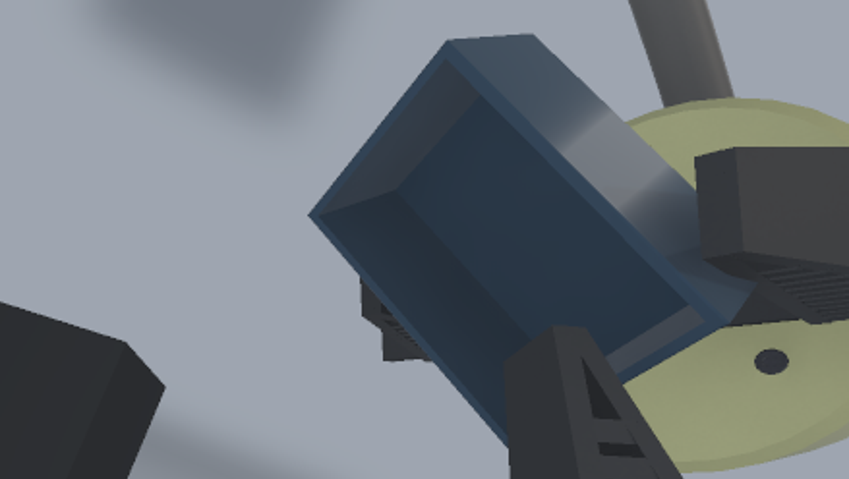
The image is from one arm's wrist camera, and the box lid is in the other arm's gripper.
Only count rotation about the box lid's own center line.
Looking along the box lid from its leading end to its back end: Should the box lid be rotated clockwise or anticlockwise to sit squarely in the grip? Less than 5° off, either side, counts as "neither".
Clockwise

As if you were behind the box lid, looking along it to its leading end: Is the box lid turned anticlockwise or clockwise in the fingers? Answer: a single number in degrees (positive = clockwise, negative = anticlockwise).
+29
